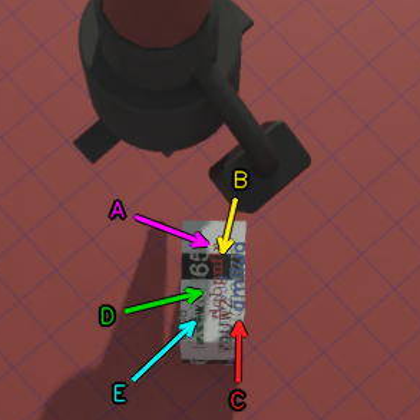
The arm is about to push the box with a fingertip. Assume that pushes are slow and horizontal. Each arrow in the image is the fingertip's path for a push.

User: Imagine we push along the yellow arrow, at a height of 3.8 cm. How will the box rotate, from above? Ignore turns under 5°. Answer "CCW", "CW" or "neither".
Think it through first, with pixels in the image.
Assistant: The push goes from (235, 199) to (222, 251).
In the image, it goes mostly down.
The center of mass is at (212, 295).
The push's line passes through the center of mass.
Pushing down, through the center of mass, slides it with almost no turn.
Answer: neither
